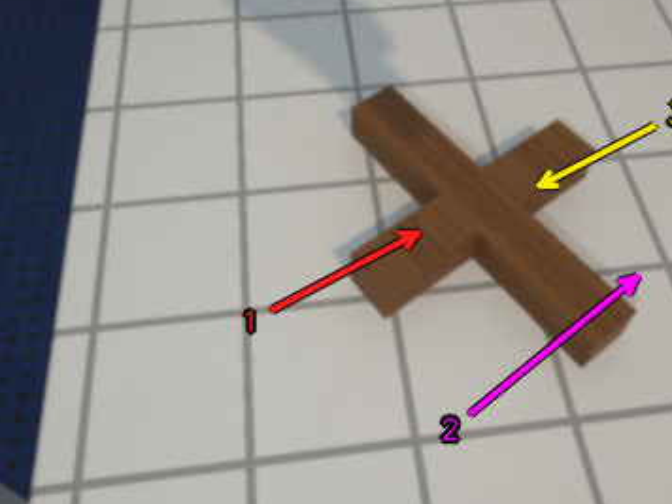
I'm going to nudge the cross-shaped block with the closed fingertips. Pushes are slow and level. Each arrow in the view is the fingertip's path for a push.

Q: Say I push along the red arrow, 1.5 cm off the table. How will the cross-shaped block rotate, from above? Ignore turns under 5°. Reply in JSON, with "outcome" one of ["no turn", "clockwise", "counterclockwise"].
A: {"outcome": "no turn"}
